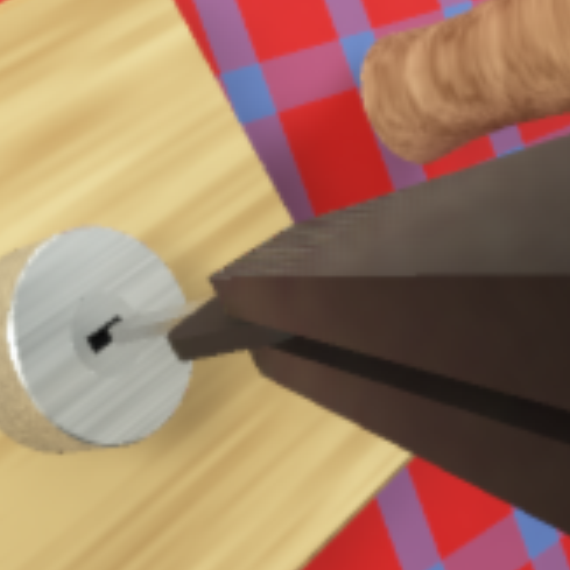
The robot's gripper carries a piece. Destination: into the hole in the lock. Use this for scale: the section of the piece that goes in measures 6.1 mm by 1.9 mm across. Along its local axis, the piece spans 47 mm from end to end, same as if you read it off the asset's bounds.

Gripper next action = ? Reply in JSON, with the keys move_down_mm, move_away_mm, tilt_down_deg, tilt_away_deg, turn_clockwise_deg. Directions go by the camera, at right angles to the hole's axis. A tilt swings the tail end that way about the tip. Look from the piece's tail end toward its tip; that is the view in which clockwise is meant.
{"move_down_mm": 0.1, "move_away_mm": -0.2, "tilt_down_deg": 0, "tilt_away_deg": 0, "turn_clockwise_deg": 0}
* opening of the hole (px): (106, 334)
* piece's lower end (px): (115, 331)
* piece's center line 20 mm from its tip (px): (206, 309)
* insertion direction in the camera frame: [-0.52, 0.20, 0.83]
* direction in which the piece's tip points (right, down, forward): [-0.52, 0.19, 0.83]
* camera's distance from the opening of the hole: 18.3 cm
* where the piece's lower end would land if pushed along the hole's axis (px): (108, 333)
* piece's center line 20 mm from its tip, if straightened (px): (205, 309)
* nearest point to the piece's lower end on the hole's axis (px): (114, 332)
